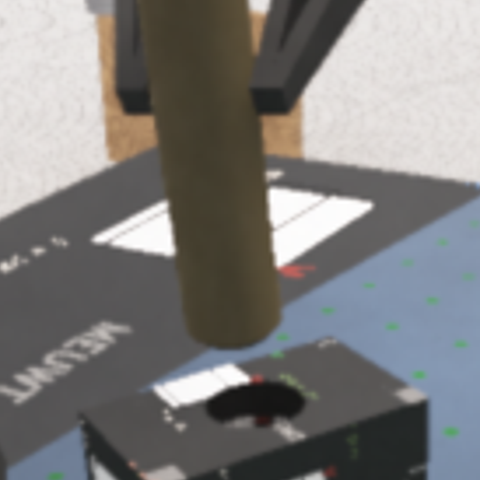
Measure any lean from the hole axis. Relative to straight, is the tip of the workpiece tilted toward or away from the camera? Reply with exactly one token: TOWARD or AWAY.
AWAY

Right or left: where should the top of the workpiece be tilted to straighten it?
right

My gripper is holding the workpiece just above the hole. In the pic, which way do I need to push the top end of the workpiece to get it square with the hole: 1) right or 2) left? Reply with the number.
1

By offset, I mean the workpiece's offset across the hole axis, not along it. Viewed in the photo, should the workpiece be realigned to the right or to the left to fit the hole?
Right
